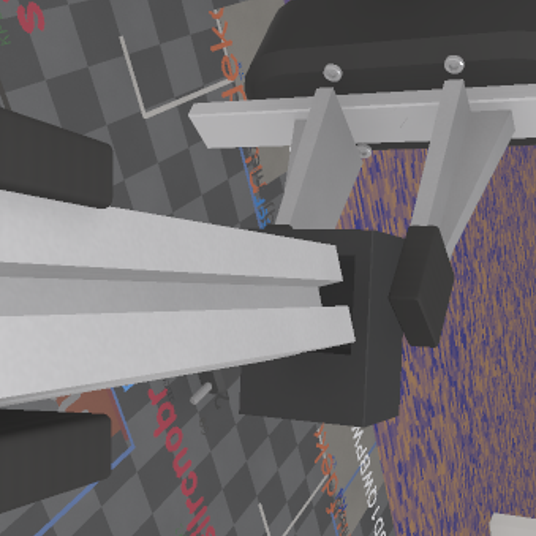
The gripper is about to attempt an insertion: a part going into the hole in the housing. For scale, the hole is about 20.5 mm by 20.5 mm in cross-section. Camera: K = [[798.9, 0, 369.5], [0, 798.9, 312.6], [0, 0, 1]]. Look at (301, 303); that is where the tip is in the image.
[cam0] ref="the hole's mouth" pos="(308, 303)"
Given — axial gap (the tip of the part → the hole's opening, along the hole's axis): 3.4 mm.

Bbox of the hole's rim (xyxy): [263, 253, 355, 355]
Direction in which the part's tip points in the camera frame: [0.31, -0.02, 0.95]
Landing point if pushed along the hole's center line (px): (308, 304)
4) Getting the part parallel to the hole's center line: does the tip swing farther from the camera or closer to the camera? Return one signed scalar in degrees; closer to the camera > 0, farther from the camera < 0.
3
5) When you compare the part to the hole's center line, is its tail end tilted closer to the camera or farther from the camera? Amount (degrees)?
Closer, 3°
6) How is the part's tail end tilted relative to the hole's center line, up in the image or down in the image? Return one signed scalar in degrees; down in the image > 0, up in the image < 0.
1
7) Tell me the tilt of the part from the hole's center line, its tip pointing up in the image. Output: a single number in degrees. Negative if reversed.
1
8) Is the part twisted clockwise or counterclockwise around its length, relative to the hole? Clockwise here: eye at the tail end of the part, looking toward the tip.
Counterclockwise
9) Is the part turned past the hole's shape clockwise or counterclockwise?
counterclockwise
